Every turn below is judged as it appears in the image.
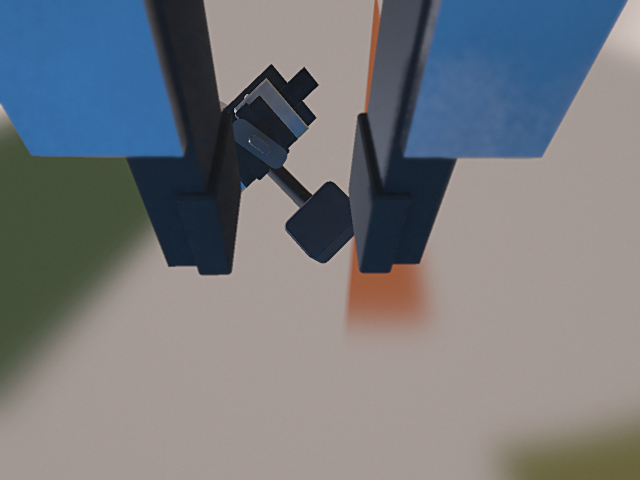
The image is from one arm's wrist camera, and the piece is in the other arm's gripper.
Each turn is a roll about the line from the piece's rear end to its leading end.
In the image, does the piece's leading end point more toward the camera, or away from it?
toward

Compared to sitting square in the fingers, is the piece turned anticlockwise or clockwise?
anticlockwise

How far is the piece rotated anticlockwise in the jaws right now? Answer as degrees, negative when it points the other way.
11
